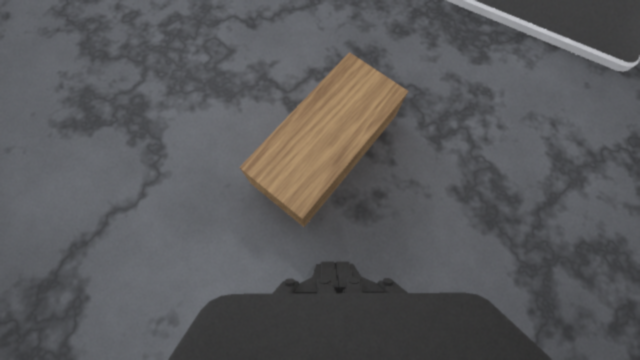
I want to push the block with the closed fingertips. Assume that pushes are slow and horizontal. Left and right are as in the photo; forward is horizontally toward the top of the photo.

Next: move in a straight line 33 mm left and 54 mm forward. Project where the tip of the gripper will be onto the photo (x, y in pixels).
(276, 183)

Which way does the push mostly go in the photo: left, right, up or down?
up

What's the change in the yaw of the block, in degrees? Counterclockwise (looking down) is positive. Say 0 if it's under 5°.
-29

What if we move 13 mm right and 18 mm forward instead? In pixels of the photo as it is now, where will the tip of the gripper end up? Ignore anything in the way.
(358, 246)
